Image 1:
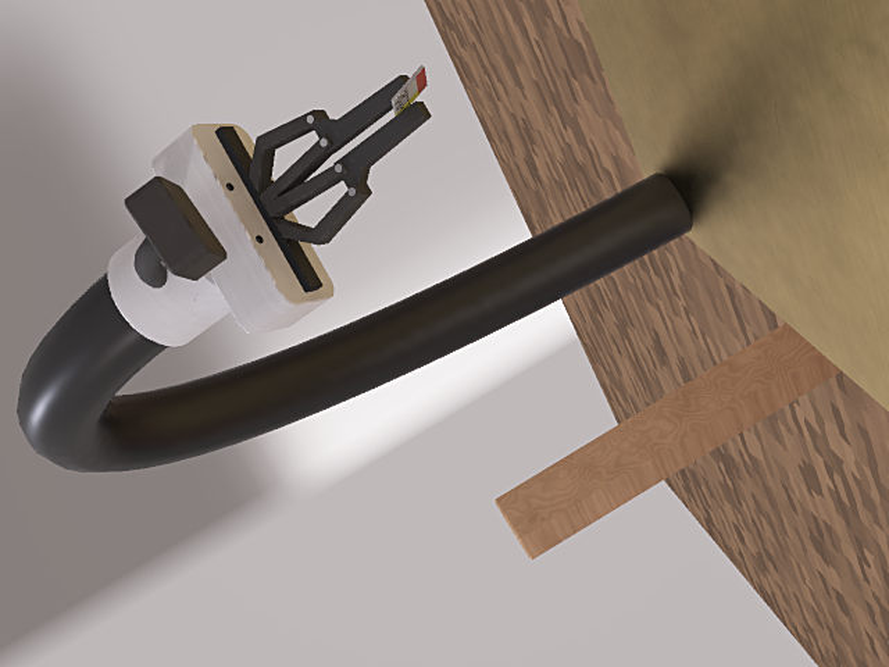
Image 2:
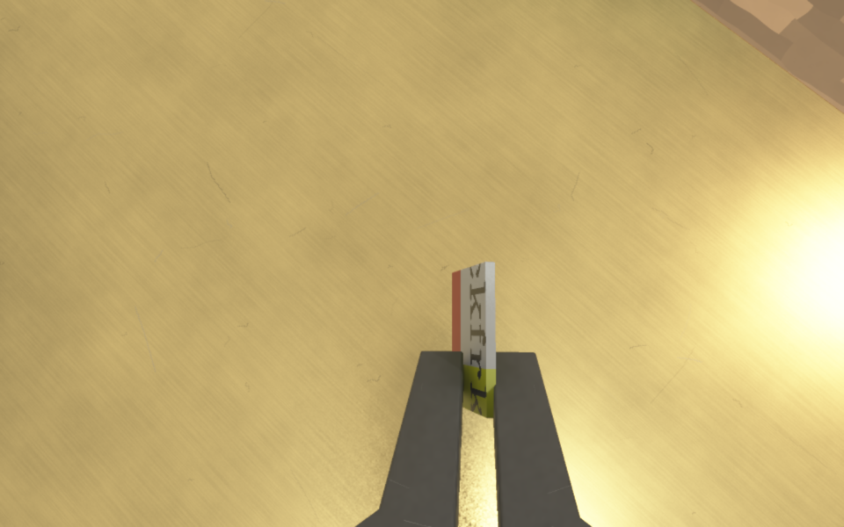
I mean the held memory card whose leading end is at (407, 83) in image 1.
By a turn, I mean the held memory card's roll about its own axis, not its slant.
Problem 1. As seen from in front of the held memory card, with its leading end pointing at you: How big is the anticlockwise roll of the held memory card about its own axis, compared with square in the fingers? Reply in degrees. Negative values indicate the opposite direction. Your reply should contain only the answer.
20
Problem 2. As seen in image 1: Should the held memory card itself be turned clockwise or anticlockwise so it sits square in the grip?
clockwise
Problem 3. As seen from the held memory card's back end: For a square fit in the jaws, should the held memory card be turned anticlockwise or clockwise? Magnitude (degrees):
20° anticlockwise
